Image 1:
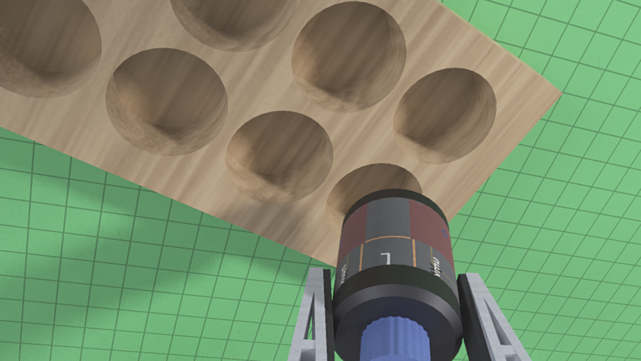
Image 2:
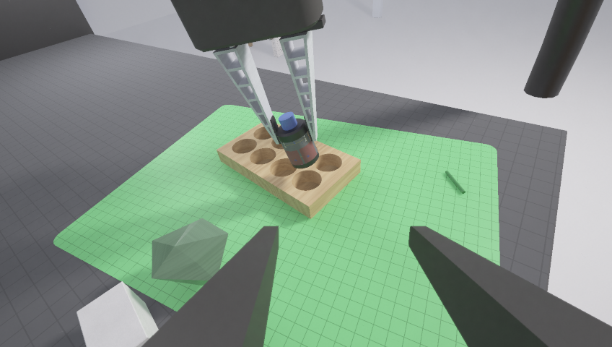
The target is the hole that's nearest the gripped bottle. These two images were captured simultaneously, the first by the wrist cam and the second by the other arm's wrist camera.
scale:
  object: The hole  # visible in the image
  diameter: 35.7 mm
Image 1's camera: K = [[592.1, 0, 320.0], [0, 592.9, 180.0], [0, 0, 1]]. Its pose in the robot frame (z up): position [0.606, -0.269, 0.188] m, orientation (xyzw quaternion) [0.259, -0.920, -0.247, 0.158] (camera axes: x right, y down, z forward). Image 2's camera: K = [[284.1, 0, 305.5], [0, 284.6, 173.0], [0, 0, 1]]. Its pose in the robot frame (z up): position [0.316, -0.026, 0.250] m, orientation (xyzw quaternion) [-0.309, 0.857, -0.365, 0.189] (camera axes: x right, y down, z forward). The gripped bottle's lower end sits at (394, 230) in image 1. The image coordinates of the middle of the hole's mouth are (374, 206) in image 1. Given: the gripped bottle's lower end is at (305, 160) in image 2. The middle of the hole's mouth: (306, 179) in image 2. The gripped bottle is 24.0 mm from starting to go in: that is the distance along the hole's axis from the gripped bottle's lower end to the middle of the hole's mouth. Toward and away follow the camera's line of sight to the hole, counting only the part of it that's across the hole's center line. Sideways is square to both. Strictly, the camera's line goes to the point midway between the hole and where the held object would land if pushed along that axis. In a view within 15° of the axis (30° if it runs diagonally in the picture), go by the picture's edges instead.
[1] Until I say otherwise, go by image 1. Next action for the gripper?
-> Tilt the gripped bottle's back end 13.7° right and 7.5° away from the camera, pivoting on its leading end. Shift the gripped bottle 3.1 mm left and 6.8 mm away from the camera. Then push it straight in.
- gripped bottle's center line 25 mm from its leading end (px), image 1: (394, 282)
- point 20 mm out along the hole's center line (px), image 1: (388, 240)
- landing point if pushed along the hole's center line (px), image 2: (307, 175)
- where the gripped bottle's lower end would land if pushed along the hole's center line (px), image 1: (376, 188)
